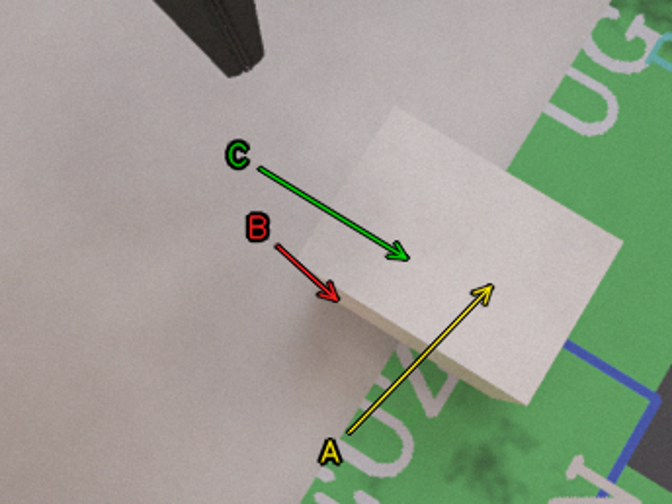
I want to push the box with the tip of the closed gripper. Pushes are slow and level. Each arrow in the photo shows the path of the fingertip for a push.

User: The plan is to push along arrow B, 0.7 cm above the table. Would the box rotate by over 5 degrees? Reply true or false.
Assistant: true
